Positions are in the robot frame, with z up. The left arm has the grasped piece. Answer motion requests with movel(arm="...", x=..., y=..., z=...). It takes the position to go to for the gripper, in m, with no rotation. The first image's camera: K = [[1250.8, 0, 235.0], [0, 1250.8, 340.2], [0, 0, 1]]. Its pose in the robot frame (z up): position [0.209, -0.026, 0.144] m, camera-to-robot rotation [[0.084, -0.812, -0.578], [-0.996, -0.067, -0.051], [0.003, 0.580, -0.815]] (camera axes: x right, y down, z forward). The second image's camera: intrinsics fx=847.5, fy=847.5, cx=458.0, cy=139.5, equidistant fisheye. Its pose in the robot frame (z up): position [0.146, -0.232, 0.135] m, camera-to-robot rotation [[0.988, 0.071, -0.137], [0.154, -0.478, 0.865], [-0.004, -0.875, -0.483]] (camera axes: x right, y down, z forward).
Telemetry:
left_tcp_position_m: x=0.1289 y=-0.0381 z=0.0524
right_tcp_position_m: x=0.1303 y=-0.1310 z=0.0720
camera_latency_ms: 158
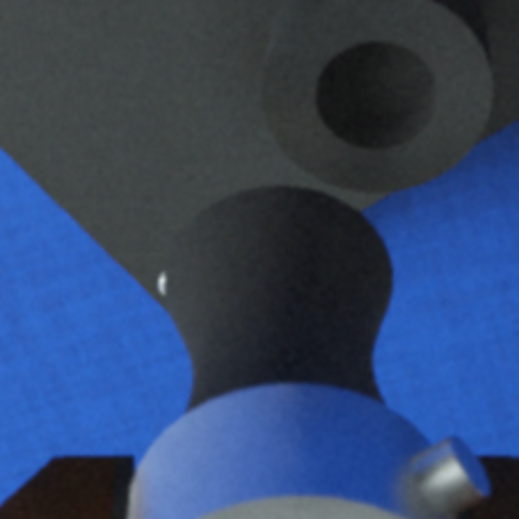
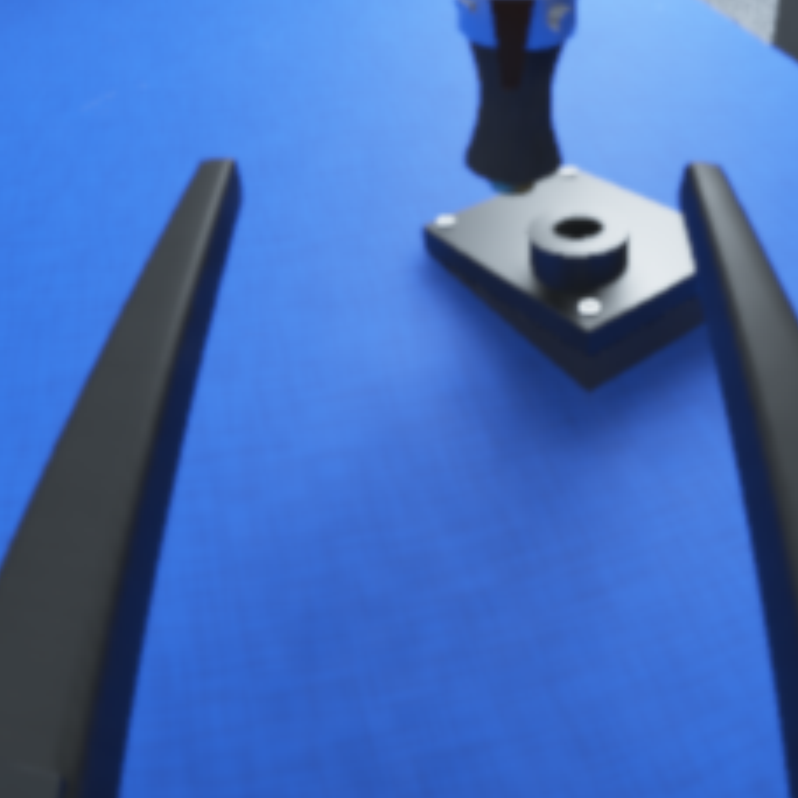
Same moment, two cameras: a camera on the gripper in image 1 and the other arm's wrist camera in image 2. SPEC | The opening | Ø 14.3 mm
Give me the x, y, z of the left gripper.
x=0.1289 y=-0.0381 z=0.0524

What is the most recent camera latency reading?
158 ms

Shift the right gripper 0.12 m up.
movel(arm="right", x=0.1303, y=-0.1310, z=0.1920)
